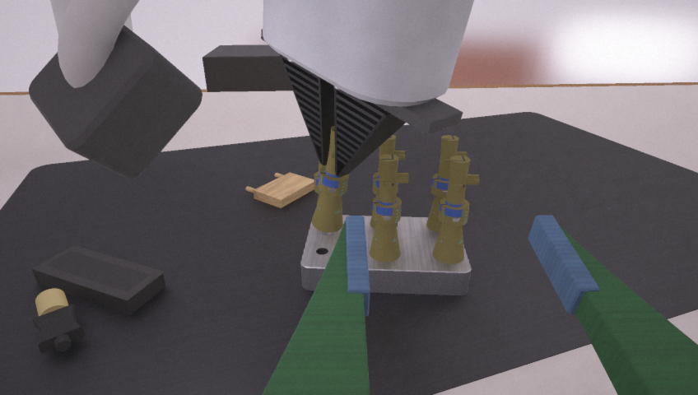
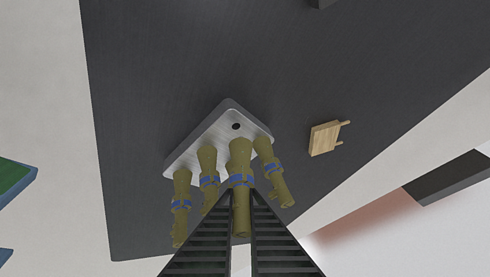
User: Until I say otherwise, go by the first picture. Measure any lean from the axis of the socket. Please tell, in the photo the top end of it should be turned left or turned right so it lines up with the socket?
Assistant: left
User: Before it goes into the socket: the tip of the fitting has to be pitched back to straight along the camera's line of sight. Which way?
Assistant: Toward the lens
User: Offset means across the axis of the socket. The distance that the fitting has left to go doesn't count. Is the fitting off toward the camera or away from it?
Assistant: away
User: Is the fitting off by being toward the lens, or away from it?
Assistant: Away from the lens, 4.1 mm.
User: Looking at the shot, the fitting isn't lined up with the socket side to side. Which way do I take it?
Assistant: Left
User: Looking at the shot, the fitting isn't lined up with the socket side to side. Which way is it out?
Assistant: Right
